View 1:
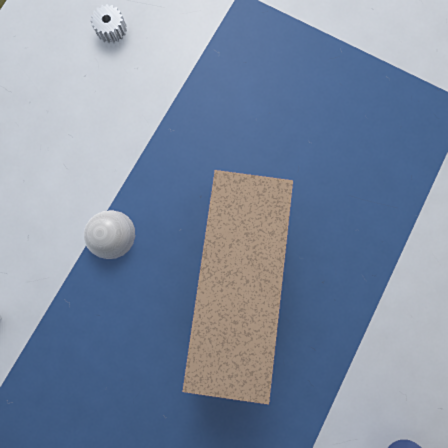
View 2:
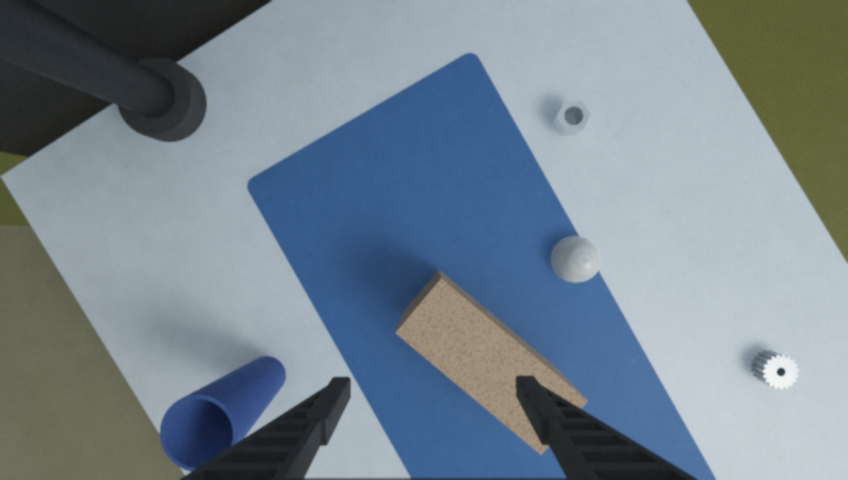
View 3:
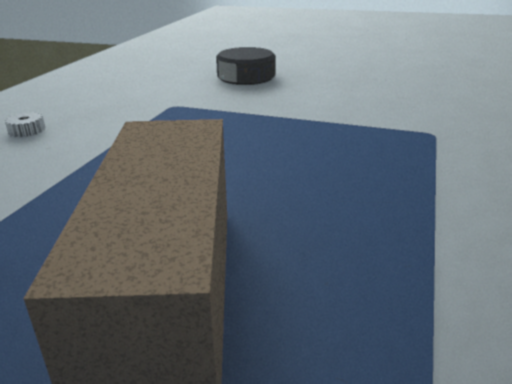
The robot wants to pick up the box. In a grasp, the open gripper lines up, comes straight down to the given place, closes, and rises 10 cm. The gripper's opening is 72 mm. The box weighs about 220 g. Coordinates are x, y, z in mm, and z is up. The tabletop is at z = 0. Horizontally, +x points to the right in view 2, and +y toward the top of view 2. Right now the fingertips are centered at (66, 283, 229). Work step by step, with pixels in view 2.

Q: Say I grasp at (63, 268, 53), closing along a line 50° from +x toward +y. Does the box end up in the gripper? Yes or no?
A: Open fingertips: (404, 344) and (451, 289)
Their height above the table: 53 mm
Way in: a finger hits the box at (457, 296).
Answer: No
